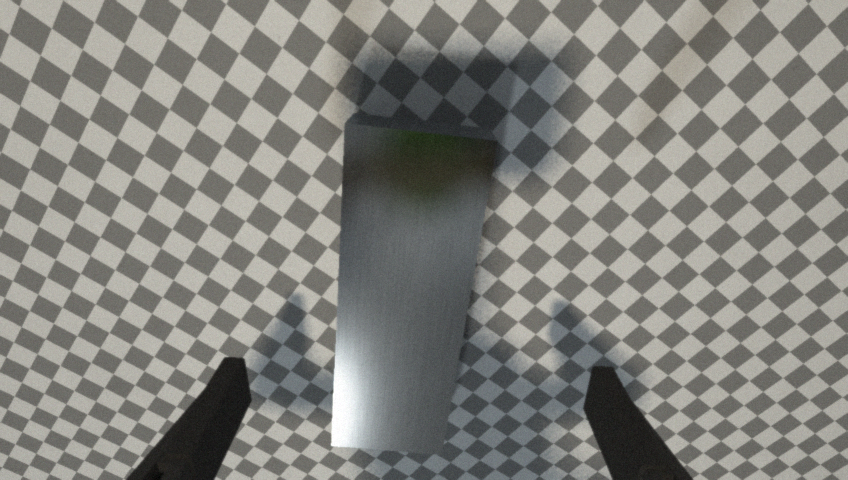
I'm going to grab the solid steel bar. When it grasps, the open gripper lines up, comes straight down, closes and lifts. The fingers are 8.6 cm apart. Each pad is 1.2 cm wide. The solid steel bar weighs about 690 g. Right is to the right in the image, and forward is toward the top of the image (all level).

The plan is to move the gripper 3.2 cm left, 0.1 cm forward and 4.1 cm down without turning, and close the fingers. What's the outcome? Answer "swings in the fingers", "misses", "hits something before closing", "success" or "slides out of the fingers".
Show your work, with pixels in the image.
Open fingertips: (196, 292) and (454, 299)
Their height above the table: 1.1 cm
Way in: a finger hits the solid steel bar at (458, 291).
Answer: hits something before closing

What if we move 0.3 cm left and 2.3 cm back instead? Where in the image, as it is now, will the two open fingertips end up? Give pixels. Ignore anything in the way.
(250, 445) and (562, 452)

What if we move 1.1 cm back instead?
(255, 412) and (580, 420)

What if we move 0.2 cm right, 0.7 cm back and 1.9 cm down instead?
(283, 353) and (570, 360)

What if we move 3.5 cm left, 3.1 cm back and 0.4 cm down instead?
(149, 454) and (446, 461)

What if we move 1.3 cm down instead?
(265, 348) and (572, 355)
